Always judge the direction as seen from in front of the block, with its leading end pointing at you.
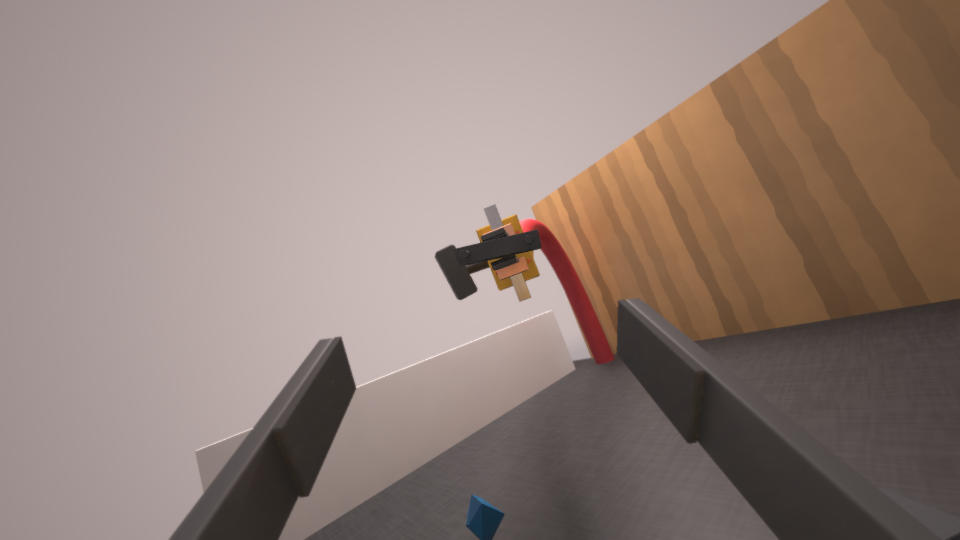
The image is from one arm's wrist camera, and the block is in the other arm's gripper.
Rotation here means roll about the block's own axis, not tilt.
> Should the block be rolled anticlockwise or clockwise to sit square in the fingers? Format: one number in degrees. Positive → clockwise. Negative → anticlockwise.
-9
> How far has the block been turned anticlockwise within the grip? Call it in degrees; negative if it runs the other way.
-9
